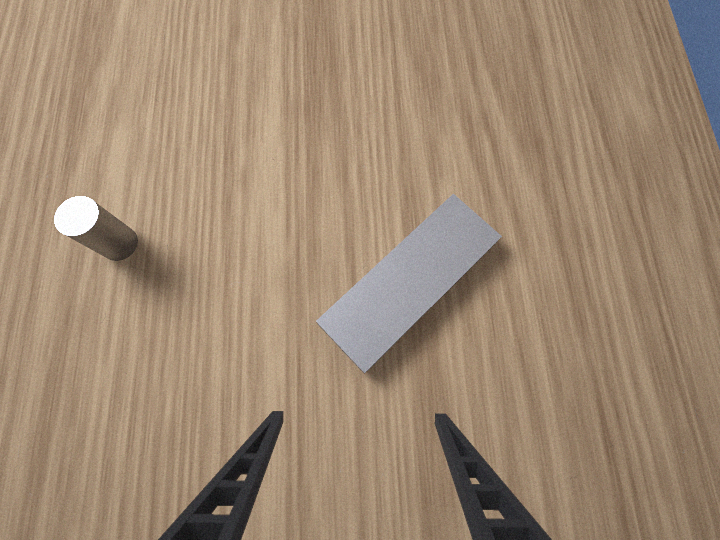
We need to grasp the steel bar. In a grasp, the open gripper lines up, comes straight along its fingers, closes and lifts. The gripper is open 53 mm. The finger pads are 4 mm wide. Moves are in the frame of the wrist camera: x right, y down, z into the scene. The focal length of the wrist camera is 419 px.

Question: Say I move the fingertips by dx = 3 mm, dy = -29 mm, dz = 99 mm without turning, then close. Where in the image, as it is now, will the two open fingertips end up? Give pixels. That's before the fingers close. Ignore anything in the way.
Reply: [320, 307] and [410, 308]

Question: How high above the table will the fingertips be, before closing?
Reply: 21 mm

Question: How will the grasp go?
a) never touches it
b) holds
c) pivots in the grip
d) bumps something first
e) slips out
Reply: a

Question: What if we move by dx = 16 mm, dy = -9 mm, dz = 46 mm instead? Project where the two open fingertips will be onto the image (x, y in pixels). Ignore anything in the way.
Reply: [336, 361] and [452, 363]

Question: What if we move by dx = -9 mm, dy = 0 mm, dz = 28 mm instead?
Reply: [272, 393] and [400, 395]

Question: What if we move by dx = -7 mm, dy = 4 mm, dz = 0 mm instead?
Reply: [263, 427] and [414, 429]

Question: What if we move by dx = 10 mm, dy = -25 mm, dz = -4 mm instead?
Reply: [309, 348] and [465, 350]

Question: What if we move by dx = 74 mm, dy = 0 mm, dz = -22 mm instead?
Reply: [518, 441] and [696, 444]

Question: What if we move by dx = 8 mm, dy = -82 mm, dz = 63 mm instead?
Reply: [322, 207] and [428, 209]

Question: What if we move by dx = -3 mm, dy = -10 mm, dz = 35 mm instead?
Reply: [291, 366] and [414, 367]
